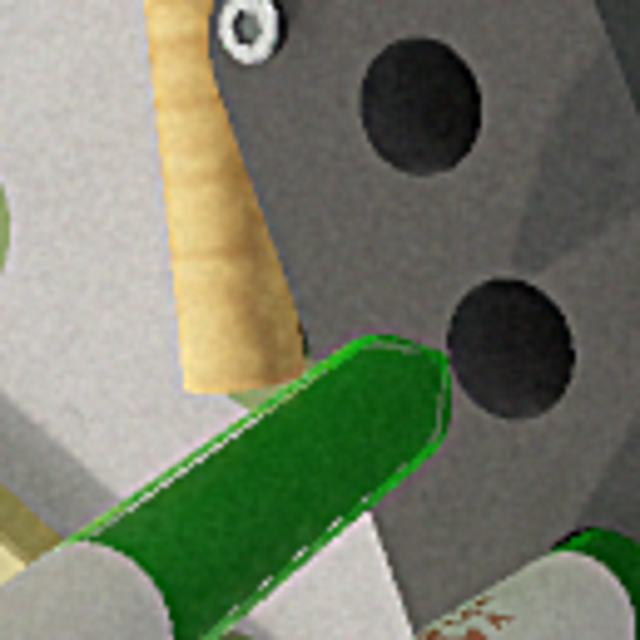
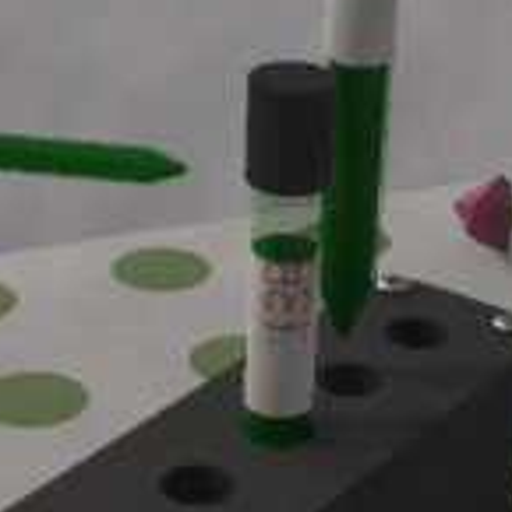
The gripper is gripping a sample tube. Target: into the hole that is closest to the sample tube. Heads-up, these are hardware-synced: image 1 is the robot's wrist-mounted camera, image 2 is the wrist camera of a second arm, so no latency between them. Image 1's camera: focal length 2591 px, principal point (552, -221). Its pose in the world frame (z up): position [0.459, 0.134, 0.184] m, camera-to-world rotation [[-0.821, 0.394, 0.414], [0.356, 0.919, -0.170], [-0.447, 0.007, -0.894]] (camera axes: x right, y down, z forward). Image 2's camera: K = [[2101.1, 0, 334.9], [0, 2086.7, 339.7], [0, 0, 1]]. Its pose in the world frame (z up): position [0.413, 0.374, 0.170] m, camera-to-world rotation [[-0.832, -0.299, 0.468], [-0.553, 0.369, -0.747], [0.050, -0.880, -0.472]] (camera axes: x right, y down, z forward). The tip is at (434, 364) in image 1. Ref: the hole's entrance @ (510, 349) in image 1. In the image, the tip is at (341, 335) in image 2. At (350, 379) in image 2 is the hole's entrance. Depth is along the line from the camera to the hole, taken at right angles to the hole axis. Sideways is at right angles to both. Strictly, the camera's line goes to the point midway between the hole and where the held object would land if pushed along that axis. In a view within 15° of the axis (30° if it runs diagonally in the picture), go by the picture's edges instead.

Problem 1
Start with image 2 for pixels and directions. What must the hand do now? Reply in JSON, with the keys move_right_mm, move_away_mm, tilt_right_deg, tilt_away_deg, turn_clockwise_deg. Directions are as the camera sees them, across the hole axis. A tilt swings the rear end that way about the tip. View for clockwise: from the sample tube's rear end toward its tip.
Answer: {"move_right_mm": 1.7, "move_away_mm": -2.3, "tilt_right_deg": 0, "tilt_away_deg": 8, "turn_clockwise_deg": 0}
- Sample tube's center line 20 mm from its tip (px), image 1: (316, 456)
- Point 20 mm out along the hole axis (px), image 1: (371, 410)
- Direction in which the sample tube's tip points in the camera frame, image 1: [0.34, -0.08, 0.94]
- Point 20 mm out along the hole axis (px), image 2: (357, 260)
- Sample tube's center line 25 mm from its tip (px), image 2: (350, 194)
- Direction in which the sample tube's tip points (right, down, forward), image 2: [-0.05, 0.81, 0.59]
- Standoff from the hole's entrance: 6 mm
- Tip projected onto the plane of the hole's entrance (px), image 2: (339, 371)
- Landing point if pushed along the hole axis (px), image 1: (475, 346)
